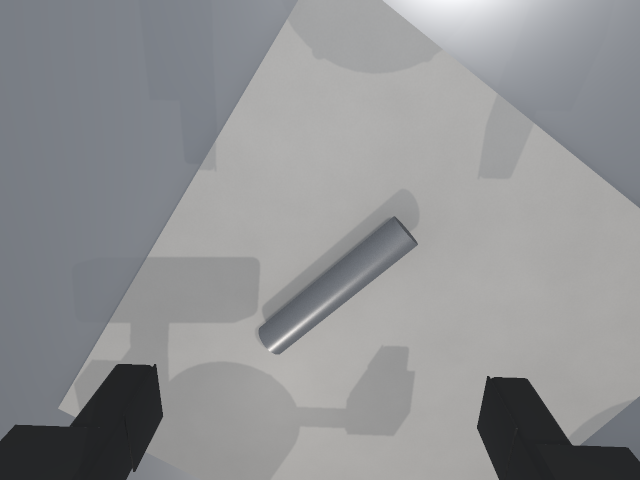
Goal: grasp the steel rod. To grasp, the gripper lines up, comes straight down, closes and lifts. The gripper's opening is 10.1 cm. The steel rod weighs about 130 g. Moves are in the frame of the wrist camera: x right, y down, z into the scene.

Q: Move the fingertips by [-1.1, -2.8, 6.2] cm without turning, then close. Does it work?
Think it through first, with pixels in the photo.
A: Open fingertips: [188, 282] and [406, 289]
Their height above the table: 0.5 cm
Way in: clear.
The fingers overlap it by 1.1 cm from their tips.
Width at the pads: 3.3 cm
Once gripped, the pads press on it head-on.
Weight: about 130 g
Center of mass: [334, 288], 0.1 cm horizontally from the middle of where it's gripped
The pads can hold that.
Answer: Yes.
